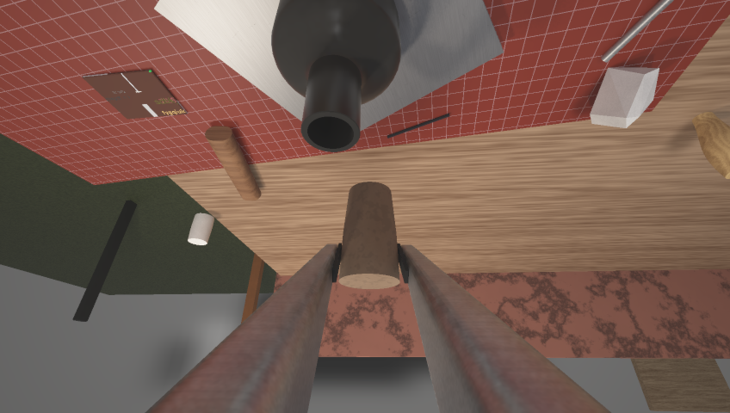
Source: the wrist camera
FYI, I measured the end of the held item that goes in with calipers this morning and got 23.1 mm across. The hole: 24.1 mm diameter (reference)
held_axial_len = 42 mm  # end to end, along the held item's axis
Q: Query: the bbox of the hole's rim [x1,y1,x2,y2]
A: [307, 116, 353, 148]
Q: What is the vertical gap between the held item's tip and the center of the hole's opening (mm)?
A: 35.2 mm
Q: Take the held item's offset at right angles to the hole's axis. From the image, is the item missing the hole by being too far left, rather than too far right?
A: No
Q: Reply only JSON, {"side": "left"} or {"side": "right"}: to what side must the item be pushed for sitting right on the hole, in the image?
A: {"side": "left"}
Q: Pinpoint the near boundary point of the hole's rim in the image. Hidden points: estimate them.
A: (330, 116)
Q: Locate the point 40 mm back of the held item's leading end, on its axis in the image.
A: (369, 278)
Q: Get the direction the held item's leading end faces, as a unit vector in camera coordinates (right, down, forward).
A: [0.02, -0.88, 0.47]
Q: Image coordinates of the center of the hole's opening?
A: (330, 133)
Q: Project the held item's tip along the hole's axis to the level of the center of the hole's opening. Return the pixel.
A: (370, 135)
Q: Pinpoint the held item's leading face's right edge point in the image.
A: (390, 194)
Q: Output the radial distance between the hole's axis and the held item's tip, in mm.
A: 20.5 mm
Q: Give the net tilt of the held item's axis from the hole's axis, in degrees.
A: 1 degree
